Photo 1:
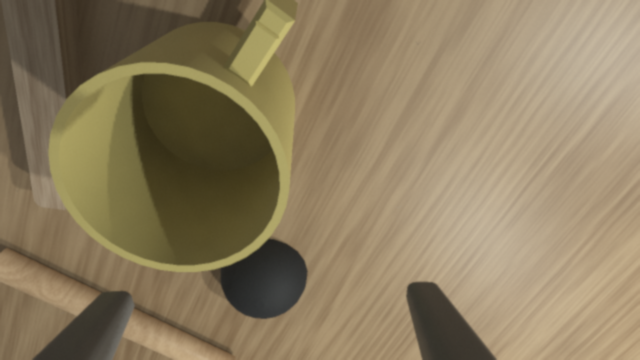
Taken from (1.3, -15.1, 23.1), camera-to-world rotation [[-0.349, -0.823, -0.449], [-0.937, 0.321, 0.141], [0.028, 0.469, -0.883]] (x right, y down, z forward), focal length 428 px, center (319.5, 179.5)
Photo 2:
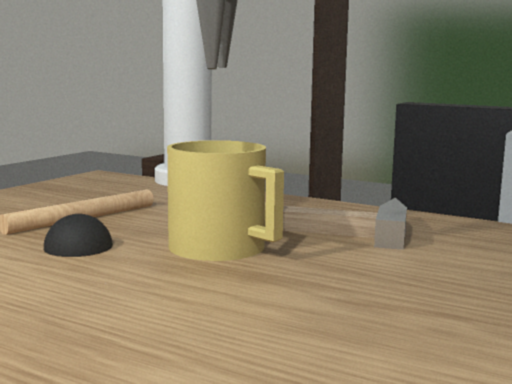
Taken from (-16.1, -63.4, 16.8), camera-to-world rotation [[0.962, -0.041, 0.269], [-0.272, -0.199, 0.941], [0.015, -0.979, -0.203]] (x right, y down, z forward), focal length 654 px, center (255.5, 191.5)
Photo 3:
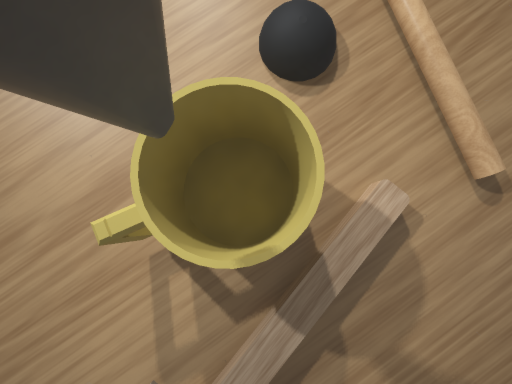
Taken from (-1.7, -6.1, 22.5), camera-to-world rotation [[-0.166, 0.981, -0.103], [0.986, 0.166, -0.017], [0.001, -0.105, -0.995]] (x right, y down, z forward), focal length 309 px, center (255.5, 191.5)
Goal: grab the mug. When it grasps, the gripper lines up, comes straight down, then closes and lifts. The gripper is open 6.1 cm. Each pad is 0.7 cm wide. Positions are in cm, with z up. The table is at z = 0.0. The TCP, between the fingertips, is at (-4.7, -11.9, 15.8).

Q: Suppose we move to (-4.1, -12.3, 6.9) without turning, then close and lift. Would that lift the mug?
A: Yes.

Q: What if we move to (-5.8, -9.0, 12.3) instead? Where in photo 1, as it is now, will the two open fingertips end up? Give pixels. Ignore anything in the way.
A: (110, 271) and (303, 265)

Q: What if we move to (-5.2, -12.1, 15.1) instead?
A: (163, 291) and (414, 284)
